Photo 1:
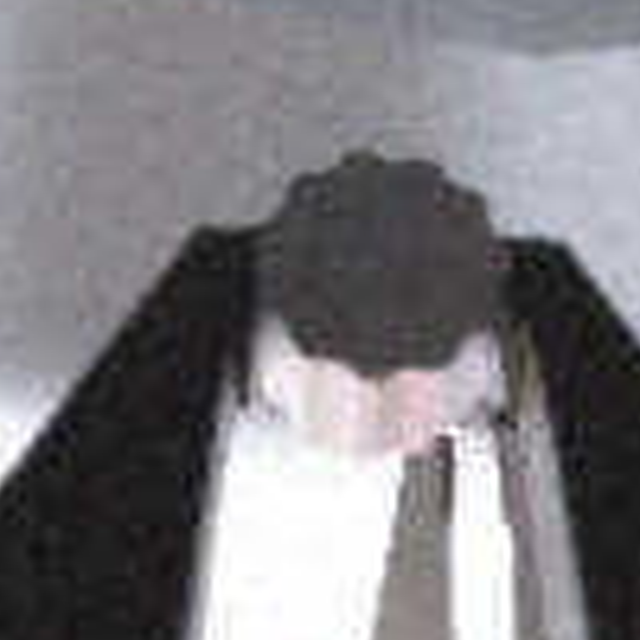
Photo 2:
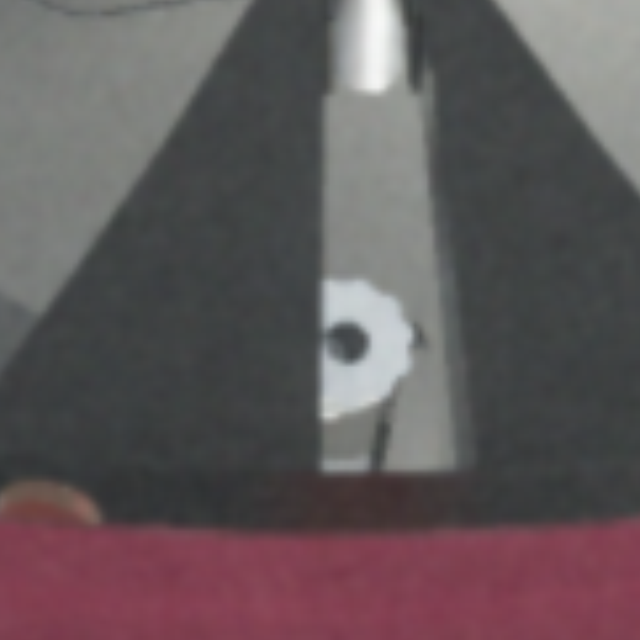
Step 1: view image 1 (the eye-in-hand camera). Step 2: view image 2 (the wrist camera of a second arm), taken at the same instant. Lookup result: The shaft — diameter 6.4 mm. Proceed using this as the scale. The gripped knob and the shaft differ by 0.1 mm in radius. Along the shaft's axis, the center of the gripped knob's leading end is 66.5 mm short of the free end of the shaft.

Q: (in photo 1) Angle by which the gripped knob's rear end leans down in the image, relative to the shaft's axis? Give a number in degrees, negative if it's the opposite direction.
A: -16

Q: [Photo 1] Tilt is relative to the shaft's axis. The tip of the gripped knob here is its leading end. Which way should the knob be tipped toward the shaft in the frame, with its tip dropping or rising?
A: rising

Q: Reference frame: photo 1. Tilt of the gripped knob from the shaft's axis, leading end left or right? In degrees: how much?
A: left, 12 degrees

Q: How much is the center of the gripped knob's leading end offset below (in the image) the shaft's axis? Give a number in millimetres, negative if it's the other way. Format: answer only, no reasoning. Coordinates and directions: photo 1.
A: -0.3

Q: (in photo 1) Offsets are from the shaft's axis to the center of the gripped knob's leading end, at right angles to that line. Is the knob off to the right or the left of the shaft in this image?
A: The right

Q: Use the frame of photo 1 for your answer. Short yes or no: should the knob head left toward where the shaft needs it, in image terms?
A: Yes
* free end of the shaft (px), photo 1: (459, 410)
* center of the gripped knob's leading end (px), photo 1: (372, 356)
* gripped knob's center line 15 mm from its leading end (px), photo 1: (379, 282)
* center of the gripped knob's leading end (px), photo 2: (347, 342)
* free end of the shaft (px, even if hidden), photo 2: (366, 72)
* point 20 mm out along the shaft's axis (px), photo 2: (363, 174)
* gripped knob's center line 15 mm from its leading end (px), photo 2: (325, 356)
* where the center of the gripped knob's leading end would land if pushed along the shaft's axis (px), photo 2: (352, 70)
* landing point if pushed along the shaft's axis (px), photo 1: (471, 407)

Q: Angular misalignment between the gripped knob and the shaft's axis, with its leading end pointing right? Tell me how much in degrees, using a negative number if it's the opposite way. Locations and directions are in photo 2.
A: +13

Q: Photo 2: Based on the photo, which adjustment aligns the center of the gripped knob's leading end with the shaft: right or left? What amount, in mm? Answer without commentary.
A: right, 1.5 mm

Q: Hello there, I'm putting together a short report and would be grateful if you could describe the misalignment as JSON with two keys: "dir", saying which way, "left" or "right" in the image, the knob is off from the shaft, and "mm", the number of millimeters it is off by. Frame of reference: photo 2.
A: {"dir": "left", "mm": 1.5}
